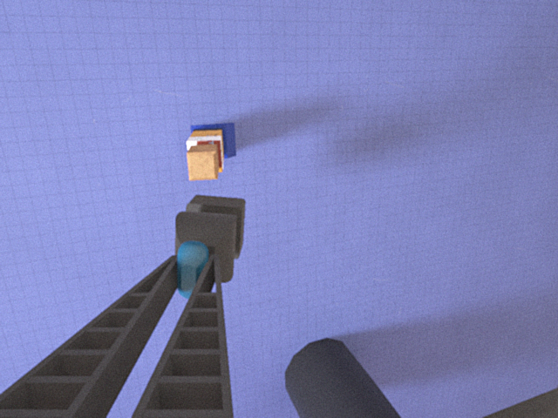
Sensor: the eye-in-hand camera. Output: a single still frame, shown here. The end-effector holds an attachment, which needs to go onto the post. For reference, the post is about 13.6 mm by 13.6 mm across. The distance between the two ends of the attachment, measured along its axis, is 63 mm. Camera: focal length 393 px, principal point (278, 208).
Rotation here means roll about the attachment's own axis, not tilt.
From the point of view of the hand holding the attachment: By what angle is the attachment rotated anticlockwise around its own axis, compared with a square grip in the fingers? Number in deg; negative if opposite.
-6
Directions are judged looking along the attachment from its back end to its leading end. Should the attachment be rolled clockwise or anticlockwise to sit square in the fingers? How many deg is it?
6° anticlockwise
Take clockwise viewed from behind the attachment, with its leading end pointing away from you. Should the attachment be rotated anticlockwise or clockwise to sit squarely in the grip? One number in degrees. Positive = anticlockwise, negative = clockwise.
6
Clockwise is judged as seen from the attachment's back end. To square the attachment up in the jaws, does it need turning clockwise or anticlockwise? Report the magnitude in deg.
6° anticlockwise
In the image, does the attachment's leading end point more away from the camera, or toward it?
Away
